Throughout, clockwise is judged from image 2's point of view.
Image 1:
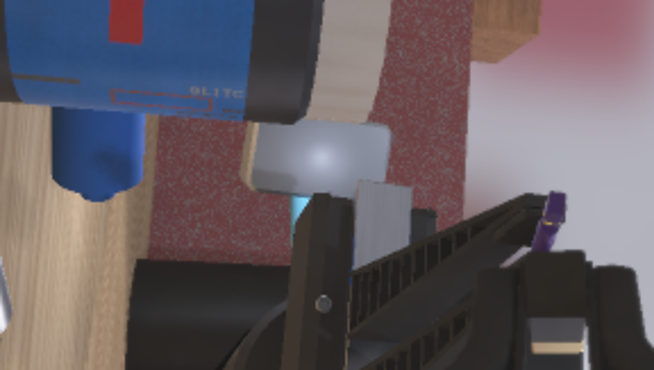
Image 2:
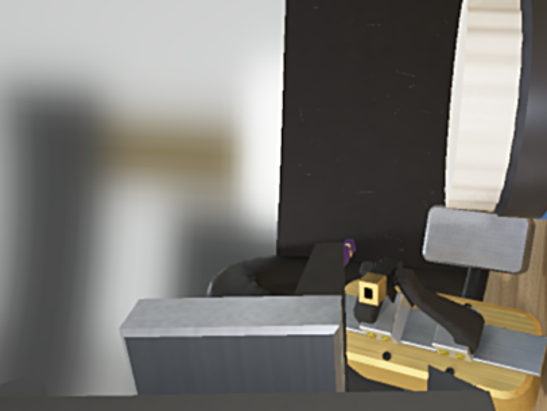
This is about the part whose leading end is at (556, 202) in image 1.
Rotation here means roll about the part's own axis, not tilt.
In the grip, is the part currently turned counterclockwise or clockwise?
Counterclockwise
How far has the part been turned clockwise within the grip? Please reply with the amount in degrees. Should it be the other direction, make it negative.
-8
